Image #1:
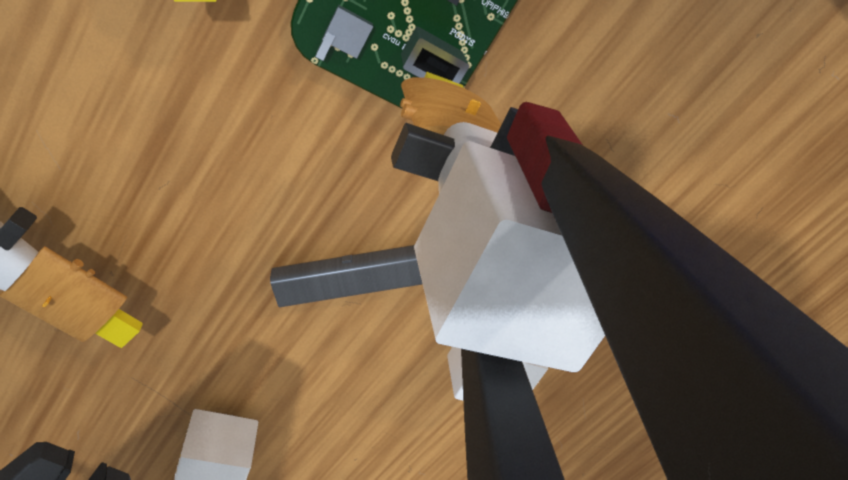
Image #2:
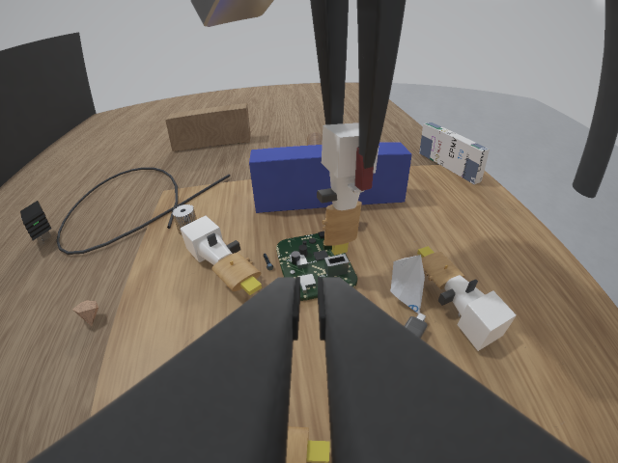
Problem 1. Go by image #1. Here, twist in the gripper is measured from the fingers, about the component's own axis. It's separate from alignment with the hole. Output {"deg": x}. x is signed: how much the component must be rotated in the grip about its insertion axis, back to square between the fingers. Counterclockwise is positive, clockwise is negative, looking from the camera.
{"deg": 5.3}

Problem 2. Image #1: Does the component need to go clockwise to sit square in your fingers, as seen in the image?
No

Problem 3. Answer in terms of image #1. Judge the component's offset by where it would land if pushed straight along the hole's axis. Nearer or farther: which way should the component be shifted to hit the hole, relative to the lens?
Nearer

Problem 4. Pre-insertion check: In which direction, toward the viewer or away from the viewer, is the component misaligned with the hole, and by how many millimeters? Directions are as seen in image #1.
Away from the viewer, 1.9 mm

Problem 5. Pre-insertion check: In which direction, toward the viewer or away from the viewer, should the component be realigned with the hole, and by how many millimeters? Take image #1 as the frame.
Toward the viewer, 1.9 mm

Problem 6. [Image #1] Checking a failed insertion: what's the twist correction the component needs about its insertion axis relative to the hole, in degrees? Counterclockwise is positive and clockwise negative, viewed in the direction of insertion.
-7.0°

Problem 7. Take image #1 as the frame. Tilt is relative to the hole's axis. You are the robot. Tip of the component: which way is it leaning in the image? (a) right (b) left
b

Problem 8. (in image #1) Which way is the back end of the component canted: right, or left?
It's canted right.

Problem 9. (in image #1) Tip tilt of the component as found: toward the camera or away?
As found, the tip is tilted 1.7° toward the camera.
